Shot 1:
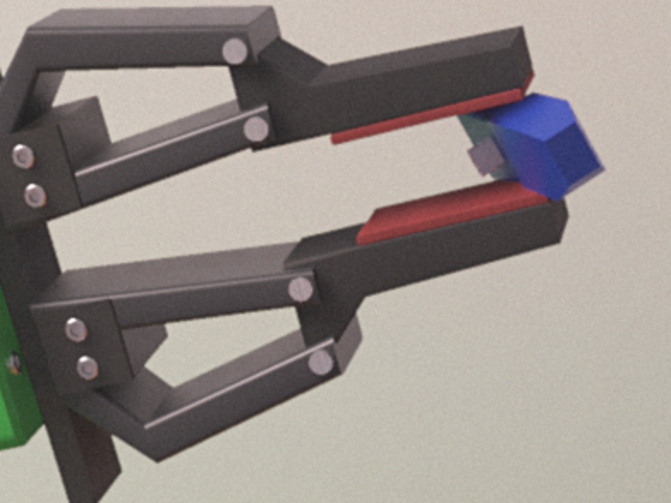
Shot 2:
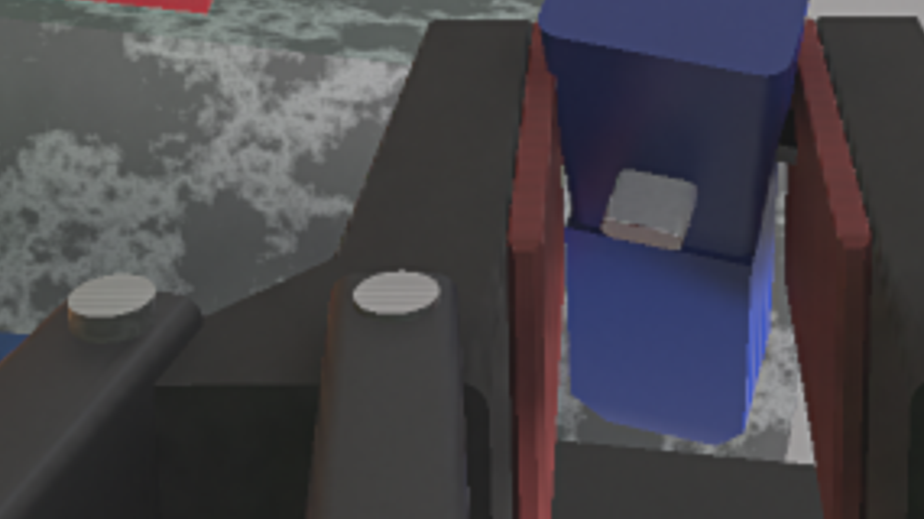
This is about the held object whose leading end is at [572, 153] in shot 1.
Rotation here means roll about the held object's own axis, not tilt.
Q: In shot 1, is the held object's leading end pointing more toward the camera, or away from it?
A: toward
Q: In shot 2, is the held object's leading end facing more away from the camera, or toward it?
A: away
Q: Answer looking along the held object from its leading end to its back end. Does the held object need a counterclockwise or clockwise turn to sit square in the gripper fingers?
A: clockwise
